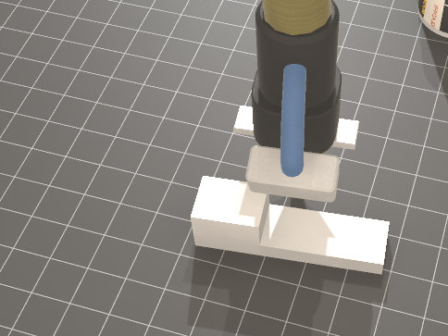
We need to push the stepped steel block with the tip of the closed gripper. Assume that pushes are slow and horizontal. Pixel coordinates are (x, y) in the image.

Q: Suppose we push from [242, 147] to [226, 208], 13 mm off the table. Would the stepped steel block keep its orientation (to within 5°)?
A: No

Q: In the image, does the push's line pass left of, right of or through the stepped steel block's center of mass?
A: Left of it

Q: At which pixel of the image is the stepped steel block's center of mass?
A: [269, 224]
